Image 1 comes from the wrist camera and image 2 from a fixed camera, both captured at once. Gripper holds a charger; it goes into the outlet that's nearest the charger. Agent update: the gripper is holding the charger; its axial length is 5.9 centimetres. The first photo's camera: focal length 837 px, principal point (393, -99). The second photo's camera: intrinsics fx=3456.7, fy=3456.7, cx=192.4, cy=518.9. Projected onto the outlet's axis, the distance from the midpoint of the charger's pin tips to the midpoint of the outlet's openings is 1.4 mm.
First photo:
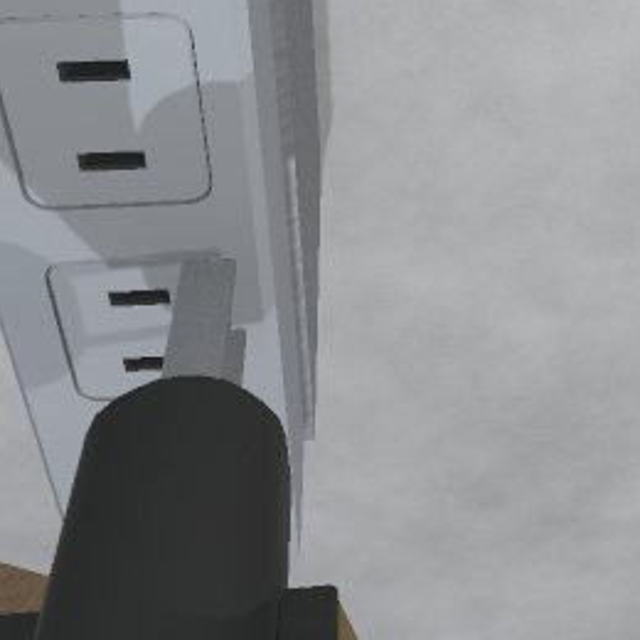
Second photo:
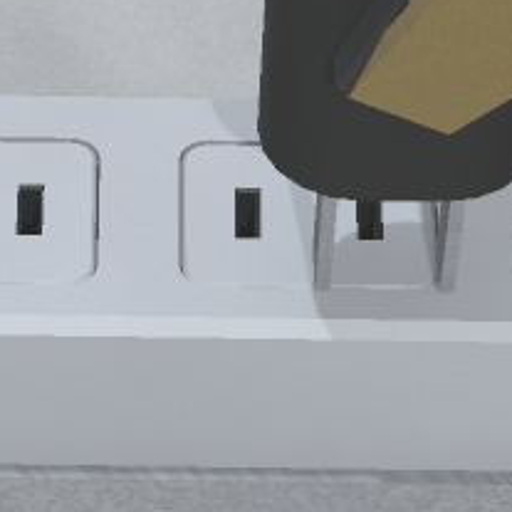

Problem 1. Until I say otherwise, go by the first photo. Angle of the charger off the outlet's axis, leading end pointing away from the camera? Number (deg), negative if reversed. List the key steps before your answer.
Leading end at (215, 298)
30 mm back along its center line: (176, 579)
If it were straight, that would be at (173, 580)
The difference has a component of 1.0 px nearer to the camera
At about 5.94 px/mm, that's 1.0 / 5.94 = 0.2 mm
Its rear end leans asin(0.2 / 30) = 0° that way
=> 0

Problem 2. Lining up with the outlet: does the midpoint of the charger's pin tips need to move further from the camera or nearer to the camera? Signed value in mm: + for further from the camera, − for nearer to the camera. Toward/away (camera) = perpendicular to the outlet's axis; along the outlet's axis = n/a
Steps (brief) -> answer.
The first photo: leading end at (215, 298), outlet at (146, 331)
The second photo: leading end at (382, 272), outlet at (308, 213)
Let g be the gap along the axis, d the offset away from the first photo's camera, and s the offset to the right in the first photo
s ≈ 7.8 mm
In the first photo it looks -4.6 mm out along the axis: 0.81 g + 0.59 d - 0.02 s = -4.6
In the second photo it looks 8.0 mm across the axis (right is positive): -0.99 d - 0.16 s = 8.0
Solving: g = 1.3 mm, d = -9.3 mm
=> 9.3

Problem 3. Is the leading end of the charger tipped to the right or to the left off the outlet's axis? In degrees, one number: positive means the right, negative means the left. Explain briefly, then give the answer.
Leading end at (215, 298)
30 mm back along its center line: (176, 579)
If it were straight, that would be at (173, 580)
The difference has a component of 2.6 px to the right
At about 10.99 px/mm, that's 2.6 / 10.99 = 0.2 mm
Its rear end leans asin(0.2 / 30) = 0° that way
=> 0

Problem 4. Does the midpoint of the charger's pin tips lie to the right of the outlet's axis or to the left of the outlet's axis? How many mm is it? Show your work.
Leading end at (215, 298), outlet at (146, 331)
Gap along the axis ≈ 1.4 mm
Pushed straight in, it lands at (217, 288)
Its miss has a component of 61.9 px to the right
Scale that way ≈ 7.98 px/mm
Offset = 61.9 / 7.98 = 7.8 mm
=> Right, 7.8 mm

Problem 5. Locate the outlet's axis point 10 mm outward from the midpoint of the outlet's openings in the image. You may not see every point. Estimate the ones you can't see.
(129, 408)

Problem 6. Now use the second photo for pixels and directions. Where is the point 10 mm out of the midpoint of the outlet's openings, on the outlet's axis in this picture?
(313, 143)

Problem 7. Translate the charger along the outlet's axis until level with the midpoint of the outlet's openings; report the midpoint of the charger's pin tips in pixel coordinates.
(381, 281)

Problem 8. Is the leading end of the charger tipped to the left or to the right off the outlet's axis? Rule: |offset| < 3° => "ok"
ok
